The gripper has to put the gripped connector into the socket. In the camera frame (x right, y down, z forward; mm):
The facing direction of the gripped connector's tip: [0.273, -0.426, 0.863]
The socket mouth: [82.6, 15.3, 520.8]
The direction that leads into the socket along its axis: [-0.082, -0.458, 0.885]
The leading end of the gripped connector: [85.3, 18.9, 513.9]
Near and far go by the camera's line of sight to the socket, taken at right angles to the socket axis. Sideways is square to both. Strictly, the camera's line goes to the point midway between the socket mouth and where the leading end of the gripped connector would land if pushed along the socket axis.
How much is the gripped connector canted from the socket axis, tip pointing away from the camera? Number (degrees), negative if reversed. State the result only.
+10

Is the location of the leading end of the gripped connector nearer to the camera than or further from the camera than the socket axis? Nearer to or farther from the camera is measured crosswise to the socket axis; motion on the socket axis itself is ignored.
Further

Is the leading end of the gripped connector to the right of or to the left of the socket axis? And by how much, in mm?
2 mm right

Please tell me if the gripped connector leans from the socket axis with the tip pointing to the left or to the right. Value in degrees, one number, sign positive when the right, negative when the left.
+18
